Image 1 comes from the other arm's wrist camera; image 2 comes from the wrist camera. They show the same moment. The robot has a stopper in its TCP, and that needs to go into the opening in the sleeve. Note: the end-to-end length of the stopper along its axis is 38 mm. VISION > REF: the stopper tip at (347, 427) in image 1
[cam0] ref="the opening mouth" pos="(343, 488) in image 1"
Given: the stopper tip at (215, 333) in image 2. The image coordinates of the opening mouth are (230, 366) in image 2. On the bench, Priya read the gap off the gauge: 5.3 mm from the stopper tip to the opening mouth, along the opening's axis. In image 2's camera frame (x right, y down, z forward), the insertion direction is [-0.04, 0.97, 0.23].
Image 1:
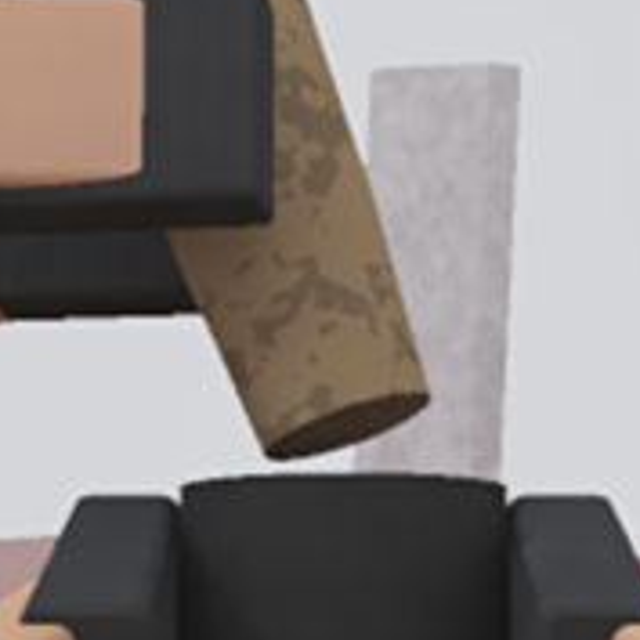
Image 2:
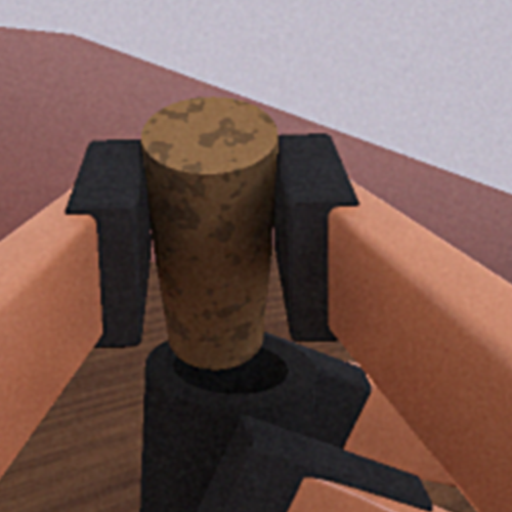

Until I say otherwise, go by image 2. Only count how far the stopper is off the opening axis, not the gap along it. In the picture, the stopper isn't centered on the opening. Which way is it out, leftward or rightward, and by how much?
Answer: Leftward, 3 mm

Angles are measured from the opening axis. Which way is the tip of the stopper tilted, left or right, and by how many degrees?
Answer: Right, 3 degrees

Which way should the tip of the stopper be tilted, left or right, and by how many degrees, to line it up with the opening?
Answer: Left, 3 degrees

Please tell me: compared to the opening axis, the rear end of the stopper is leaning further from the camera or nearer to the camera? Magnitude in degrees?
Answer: nearer, 20 degrees
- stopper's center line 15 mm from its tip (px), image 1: (289, 264)
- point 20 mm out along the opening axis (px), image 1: (343, 246)
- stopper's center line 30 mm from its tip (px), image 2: (210, 177)
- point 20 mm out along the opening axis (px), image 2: (237, 245)
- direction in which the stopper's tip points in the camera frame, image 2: [0.03, 0.84, 0.54]
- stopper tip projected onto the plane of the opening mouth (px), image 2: (214, 365)
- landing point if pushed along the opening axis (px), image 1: (347, 491)
